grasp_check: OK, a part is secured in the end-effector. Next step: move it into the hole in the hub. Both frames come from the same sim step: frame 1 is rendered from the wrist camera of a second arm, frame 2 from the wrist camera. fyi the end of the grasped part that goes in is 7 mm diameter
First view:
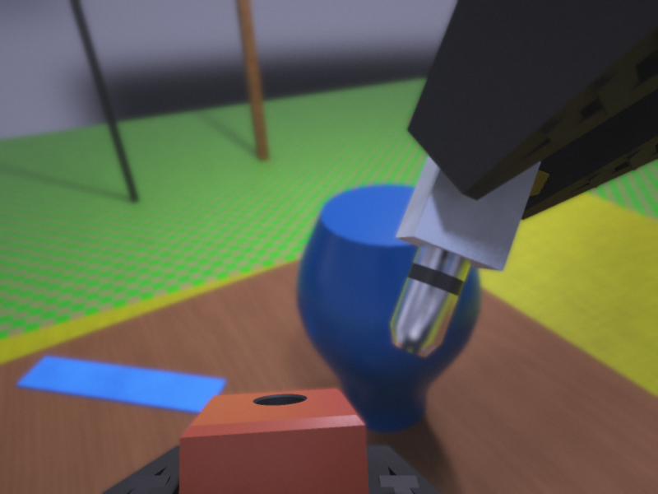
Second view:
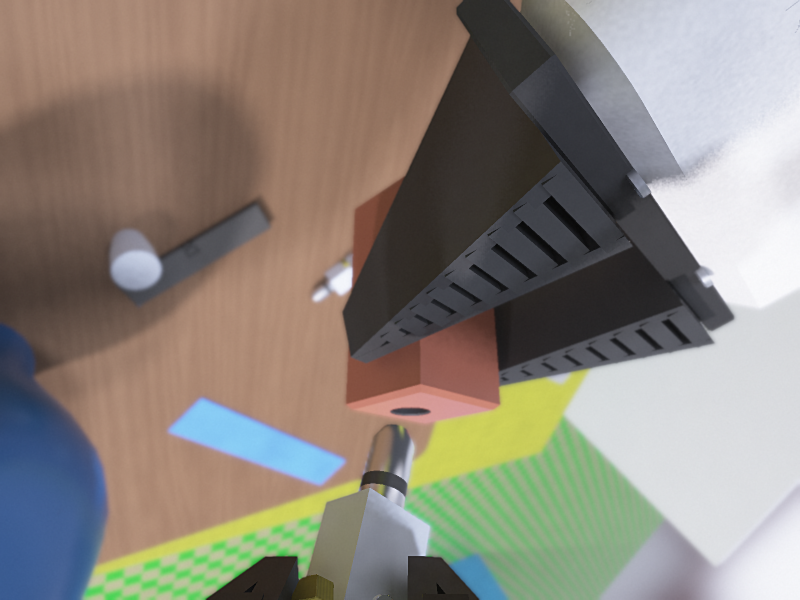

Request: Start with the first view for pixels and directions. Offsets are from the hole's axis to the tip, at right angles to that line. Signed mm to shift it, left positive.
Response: 18.6 mm

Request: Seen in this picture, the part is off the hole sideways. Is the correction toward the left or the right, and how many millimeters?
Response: Toward the left, 18.6 mm

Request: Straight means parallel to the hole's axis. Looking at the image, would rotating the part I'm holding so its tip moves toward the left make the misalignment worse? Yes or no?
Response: Yes

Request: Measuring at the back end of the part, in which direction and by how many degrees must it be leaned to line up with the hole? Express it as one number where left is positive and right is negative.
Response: +23°

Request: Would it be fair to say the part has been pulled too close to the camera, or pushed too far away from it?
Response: pulled

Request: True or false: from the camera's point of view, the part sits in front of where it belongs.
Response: True

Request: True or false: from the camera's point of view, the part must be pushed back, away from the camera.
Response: True

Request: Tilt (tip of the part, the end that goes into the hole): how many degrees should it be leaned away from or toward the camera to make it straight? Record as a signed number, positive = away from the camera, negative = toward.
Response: -6°

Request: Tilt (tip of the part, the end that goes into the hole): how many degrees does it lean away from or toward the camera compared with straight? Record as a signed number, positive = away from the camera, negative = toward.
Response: 6°

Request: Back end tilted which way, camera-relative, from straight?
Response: Toward the camera.
